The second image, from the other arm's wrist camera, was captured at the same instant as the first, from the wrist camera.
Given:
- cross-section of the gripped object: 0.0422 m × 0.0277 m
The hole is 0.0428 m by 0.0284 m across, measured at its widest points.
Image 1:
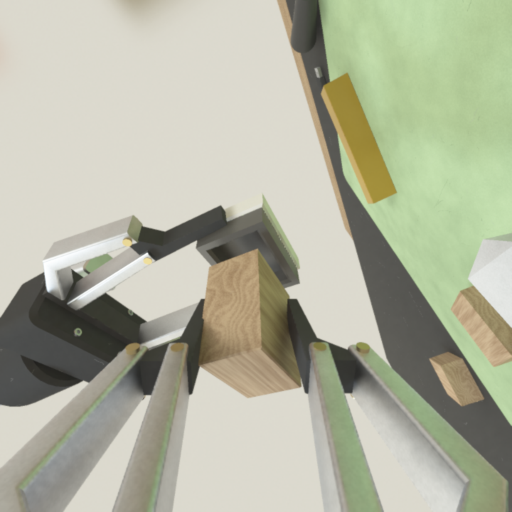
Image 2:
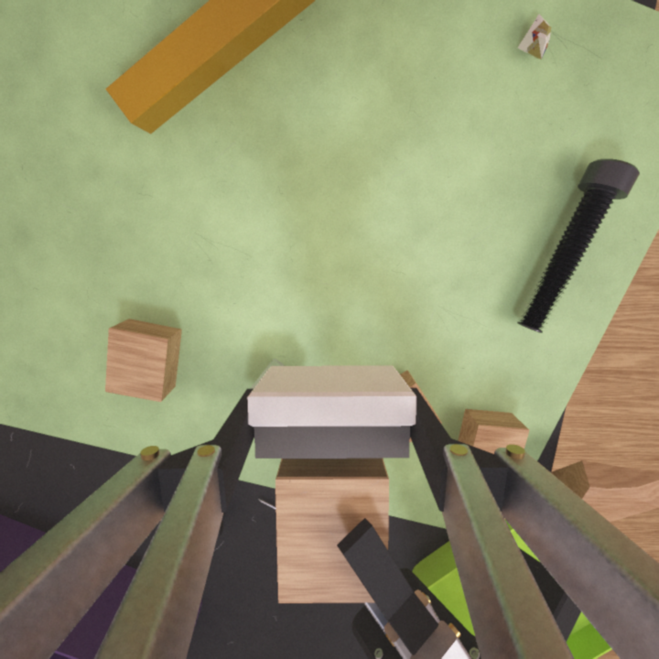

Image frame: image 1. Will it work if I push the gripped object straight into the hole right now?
Yes. It's lined up and straight, so slide it straight in.
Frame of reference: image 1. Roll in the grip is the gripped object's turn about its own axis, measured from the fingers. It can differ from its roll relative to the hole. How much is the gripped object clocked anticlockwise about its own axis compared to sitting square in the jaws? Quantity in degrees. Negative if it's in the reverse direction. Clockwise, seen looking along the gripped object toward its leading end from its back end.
27
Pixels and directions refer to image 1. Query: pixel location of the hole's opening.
(251, 267)
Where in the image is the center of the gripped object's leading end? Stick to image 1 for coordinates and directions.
(251, 281)
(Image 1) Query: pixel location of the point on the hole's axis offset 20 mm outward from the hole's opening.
(251, 295)
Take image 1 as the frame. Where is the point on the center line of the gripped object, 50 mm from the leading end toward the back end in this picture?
(253, 372)
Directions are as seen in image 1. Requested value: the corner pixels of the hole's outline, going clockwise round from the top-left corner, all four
(210, 251), (257, 233), (288, 281), (246, 294)
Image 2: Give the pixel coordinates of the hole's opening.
(332, 435)
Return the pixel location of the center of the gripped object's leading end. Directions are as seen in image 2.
(332, 459)
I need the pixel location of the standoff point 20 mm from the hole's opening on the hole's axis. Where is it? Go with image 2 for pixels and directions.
(332, 481)
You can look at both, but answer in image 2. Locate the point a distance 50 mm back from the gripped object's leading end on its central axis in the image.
(332, 571)
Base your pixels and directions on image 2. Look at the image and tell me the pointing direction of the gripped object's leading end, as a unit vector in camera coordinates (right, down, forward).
[-0.01, -0.99, -0.12]
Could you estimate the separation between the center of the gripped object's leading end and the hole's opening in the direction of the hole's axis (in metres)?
0.0105 m
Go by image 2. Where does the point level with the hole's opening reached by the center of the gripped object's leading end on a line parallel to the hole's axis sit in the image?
(331, 435)
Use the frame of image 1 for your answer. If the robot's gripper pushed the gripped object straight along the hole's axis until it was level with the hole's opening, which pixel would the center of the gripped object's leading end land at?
(251, 267)
